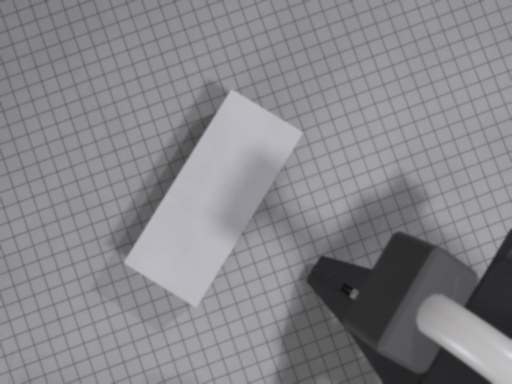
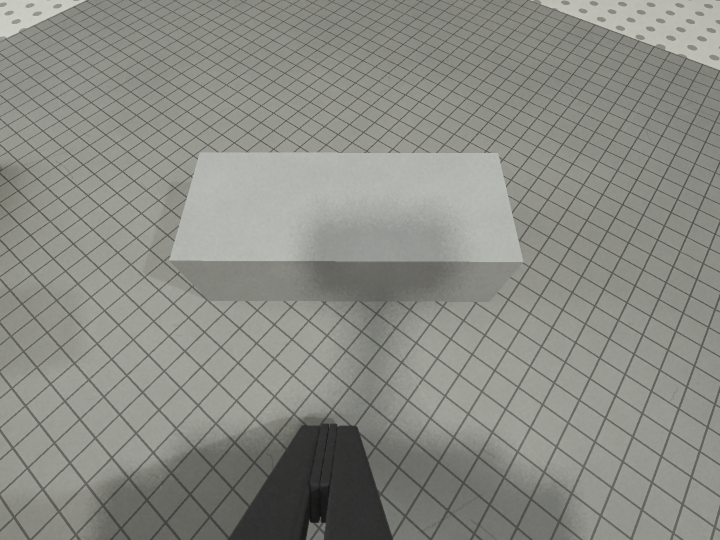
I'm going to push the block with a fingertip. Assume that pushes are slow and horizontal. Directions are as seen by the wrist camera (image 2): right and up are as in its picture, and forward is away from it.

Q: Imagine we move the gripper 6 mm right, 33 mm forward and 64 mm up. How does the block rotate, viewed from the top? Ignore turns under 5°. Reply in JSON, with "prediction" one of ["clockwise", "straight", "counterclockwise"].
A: {"prediction": "straight"}

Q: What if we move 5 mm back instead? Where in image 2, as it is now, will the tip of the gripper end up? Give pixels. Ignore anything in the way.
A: (328, 445)
